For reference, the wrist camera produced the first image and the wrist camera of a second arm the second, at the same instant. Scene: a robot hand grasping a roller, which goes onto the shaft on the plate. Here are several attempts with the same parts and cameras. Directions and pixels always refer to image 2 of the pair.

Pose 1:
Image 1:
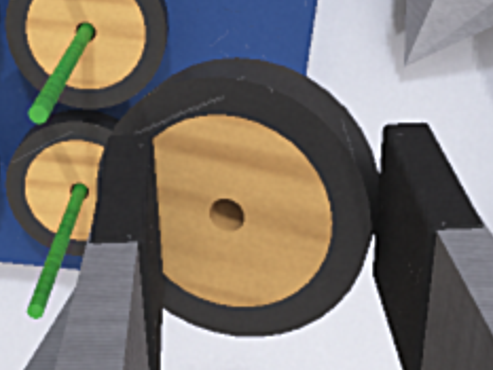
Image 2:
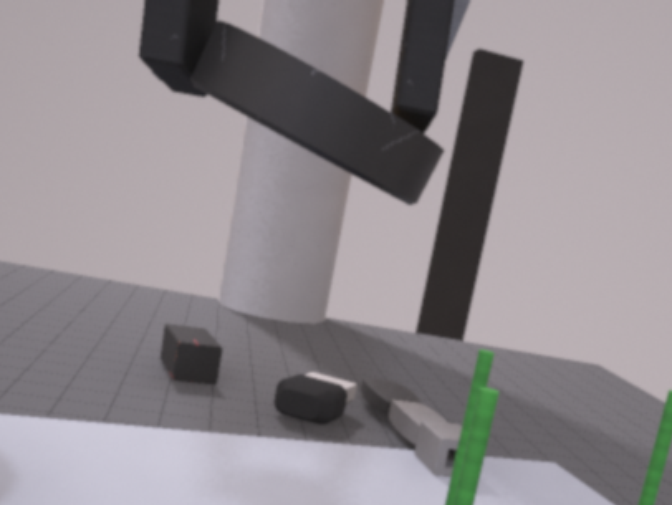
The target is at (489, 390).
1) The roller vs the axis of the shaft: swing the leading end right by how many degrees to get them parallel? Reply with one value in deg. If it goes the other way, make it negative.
16.5
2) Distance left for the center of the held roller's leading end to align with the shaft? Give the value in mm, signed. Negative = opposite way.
-34
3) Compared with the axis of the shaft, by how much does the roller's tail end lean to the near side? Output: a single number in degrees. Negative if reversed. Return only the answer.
-0.3
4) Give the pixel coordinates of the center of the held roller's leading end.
(305, 148)

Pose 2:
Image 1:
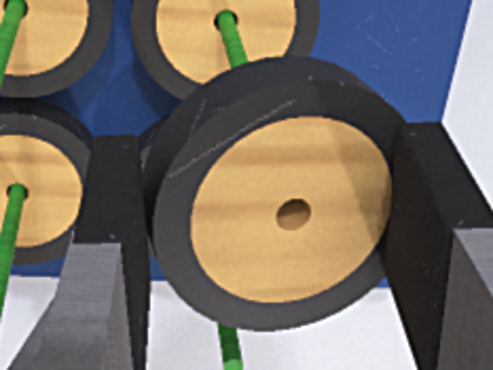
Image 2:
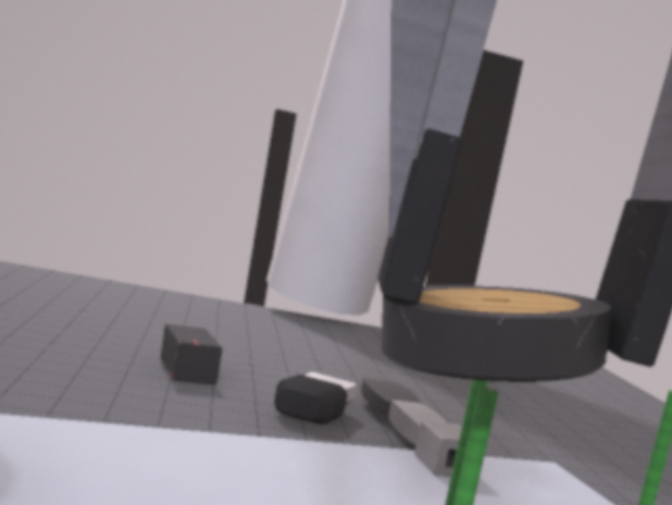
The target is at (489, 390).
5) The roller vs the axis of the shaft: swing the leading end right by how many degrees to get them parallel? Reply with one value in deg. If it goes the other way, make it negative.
-9.2
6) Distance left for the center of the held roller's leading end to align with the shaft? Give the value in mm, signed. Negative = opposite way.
-1
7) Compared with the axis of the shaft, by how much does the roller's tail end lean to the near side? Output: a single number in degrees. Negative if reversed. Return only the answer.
2.5
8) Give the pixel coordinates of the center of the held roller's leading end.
(492, 357)

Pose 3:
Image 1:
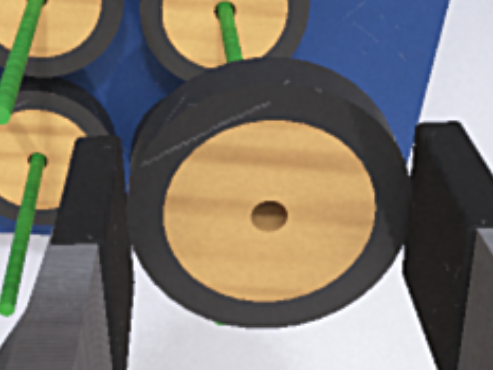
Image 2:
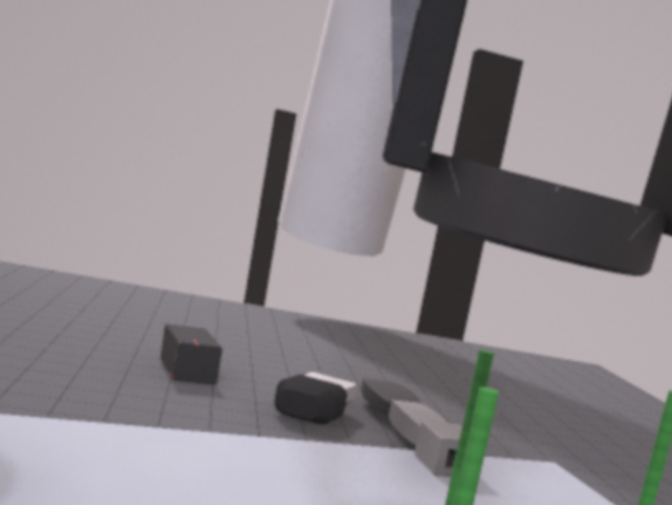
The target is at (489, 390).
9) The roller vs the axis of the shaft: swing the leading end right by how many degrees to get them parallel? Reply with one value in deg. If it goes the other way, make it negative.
2.4
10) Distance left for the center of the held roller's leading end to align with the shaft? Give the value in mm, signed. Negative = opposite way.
1
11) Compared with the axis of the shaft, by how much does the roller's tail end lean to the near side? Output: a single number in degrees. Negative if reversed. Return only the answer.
2.1
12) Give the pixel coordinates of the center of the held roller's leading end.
(529, 244)
